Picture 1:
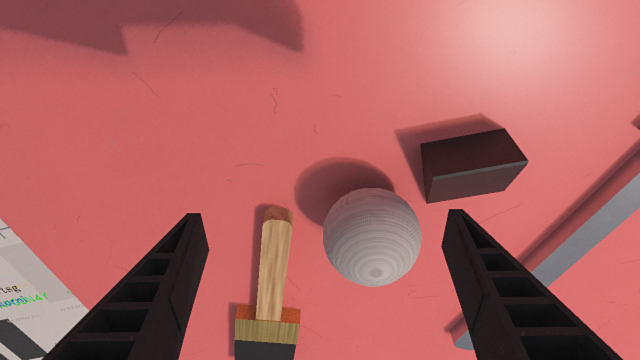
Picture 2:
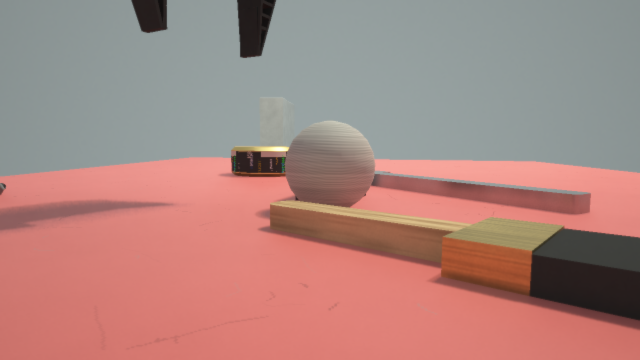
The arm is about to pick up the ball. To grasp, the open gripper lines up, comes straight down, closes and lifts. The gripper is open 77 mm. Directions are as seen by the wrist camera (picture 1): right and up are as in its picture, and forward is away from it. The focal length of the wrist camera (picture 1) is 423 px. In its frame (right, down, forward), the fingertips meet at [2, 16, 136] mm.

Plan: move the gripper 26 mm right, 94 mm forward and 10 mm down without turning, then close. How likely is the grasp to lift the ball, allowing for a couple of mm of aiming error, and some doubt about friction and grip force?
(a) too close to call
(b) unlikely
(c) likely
c

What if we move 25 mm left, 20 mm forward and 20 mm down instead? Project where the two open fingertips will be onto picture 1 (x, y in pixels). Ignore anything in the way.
[152, 280] and [361, 277]

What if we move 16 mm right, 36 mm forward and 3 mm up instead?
[268, 213] and [457, 210]

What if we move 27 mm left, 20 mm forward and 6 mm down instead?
[148, 240] and [355, 237]

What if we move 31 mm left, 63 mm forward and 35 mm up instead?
[175, 140] and [338, 137]
